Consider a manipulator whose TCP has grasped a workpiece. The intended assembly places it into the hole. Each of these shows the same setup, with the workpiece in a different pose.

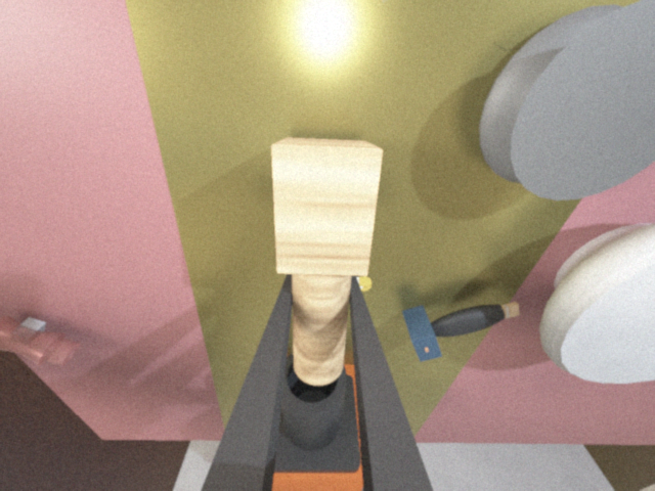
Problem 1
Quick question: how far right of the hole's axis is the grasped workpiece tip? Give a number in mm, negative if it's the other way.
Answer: 3.1
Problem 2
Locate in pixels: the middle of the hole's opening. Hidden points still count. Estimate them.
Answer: (312, 375)
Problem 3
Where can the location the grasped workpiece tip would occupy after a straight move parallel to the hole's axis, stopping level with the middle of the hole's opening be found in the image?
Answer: (318, 378)
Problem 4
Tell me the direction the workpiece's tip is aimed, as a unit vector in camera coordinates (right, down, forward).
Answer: [-0.04, 0.91, 0.41]
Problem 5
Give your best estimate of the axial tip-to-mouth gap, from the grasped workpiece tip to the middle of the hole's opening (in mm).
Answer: 13.5

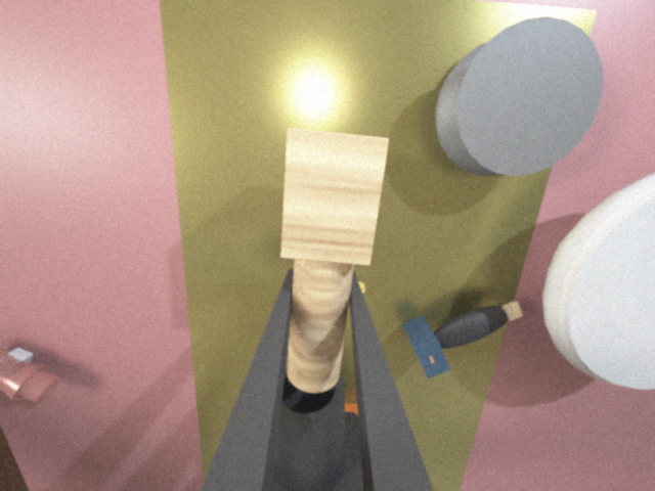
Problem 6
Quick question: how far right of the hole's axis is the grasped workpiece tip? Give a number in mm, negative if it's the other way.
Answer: 3.3
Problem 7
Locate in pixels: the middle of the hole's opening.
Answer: (307, 387)
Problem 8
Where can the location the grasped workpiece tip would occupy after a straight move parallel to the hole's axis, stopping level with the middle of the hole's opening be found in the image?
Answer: (313, 388)
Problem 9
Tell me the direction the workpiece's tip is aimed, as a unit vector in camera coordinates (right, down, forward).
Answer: [-0.10, 0.96, 0.27]
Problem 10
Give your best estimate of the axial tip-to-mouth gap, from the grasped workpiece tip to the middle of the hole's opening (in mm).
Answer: 9.1

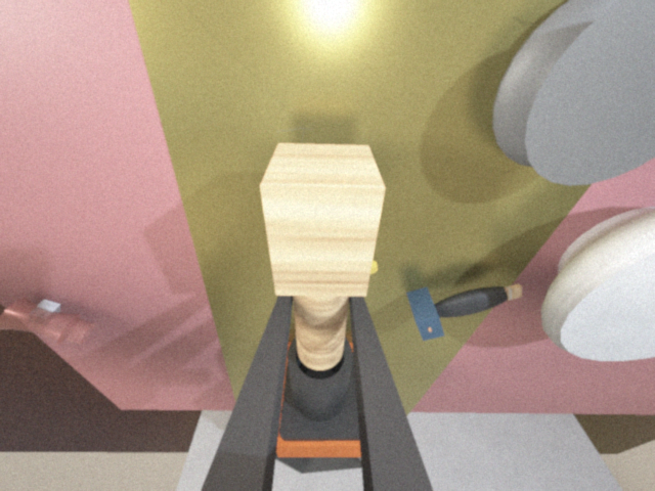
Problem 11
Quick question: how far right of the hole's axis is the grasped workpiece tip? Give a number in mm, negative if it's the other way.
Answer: 0.0
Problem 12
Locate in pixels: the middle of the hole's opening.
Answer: (320, 354)
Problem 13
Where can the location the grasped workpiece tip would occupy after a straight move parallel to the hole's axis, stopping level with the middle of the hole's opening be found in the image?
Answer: (320, 354)
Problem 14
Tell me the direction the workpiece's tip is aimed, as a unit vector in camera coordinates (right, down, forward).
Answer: [-0.03, 0.79, 0.62]
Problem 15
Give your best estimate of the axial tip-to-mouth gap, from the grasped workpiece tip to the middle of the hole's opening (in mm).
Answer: 5.8

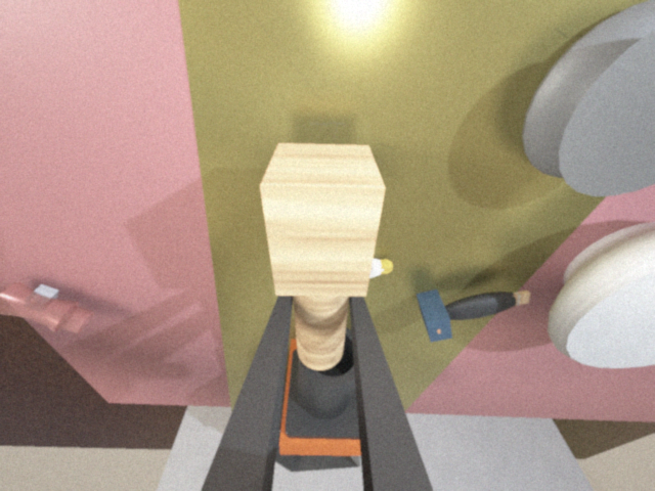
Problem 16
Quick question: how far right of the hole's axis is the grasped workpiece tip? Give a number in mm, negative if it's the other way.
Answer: -7.1
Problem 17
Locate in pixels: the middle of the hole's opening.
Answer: (331, 351)
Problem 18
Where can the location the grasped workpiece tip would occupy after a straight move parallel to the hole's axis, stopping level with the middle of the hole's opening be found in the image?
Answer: (319, 351)
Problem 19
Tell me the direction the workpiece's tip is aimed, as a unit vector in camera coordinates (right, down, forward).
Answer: [-0.03, 0.79, 0.62]
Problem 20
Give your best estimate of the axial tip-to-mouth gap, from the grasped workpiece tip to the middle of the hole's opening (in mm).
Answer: 3.3

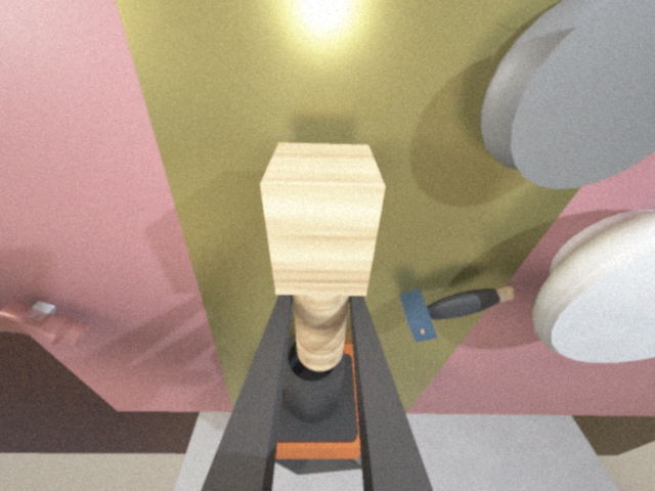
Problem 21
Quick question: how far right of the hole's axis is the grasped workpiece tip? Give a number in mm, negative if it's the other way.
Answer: 4.5
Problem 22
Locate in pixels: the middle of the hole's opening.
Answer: (312, 356)
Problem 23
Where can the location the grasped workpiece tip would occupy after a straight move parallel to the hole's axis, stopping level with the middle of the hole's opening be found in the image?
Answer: (320, 356)
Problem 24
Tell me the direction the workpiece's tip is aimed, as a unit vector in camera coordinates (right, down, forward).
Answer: [-0.03, 0.79, 0.61]
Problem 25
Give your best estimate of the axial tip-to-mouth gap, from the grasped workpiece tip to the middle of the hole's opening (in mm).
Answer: 7.6

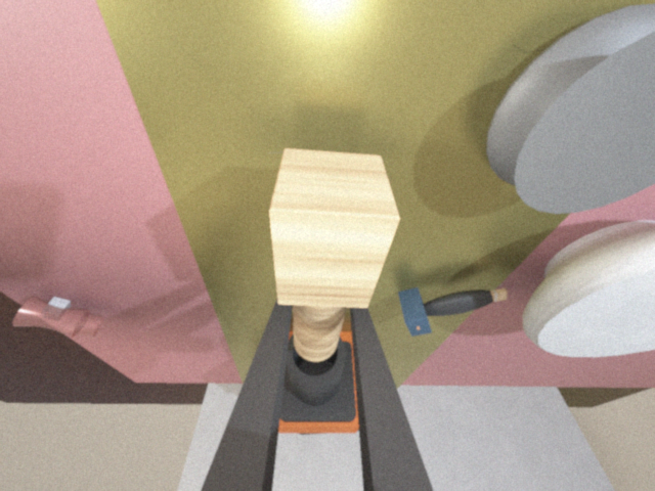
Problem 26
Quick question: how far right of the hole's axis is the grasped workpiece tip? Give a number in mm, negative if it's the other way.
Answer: 0.3
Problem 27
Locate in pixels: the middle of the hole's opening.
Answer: (315, 351)
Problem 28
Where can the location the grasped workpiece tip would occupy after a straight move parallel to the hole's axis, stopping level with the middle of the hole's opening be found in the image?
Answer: (315, 351)
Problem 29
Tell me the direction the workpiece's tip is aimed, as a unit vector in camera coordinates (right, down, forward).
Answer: [-0.08, 0.70, 0.71]
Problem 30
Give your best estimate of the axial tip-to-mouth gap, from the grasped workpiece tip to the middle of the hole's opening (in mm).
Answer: 16.5

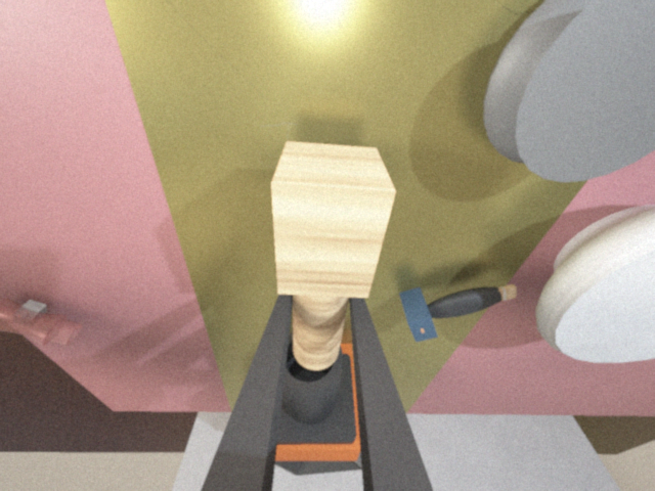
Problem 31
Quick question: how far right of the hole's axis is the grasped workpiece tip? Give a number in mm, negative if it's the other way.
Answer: 3.9
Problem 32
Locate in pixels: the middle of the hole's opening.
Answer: (309, 355)
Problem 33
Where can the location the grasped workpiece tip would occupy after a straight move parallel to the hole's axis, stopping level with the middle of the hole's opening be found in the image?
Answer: (316, 351)
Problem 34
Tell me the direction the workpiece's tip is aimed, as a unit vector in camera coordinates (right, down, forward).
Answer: [-0.08, 0.79, 0.61]
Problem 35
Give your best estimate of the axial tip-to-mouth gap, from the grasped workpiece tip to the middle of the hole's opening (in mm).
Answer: 3.3

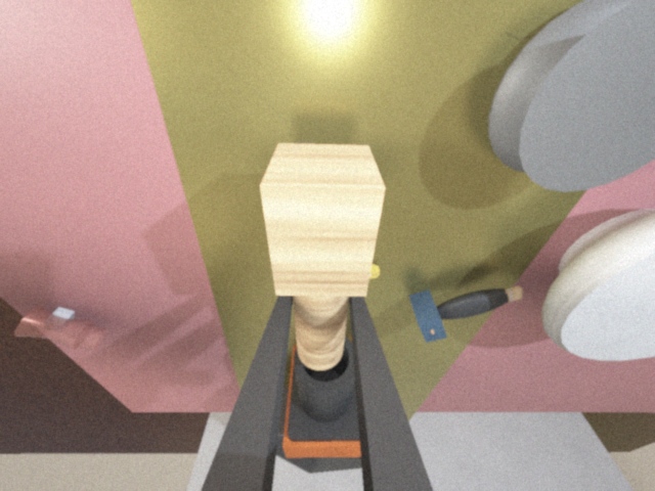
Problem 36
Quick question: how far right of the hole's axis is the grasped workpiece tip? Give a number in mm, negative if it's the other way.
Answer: -3.0
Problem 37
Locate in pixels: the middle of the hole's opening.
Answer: (325, 357)
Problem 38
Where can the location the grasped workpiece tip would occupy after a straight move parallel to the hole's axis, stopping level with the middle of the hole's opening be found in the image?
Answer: (320, 359)
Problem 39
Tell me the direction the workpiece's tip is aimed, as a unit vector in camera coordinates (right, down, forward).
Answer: [-0.03, 0.79, 0.62]
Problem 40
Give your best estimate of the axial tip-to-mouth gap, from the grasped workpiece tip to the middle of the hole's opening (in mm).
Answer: 11.7
